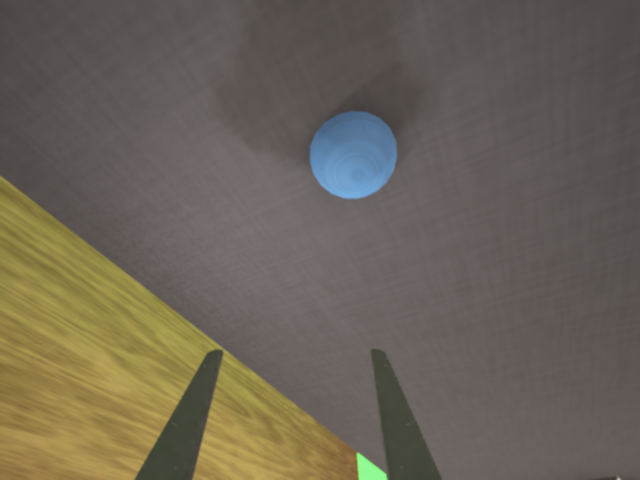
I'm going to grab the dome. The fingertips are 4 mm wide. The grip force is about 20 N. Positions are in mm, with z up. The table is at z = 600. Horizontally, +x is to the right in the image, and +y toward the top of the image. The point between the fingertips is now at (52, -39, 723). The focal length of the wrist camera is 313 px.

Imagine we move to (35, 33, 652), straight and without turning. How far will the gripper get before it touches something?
All the way

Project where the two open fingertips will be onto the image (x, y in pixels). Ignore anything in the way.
(190, 117) and (328, 116)

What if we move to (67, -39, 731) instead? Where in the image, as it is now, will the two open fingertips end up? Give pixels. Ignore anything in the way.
(254, 368) and (407, 368)

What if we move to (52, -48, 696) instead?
(239, 311) and (361, 311)
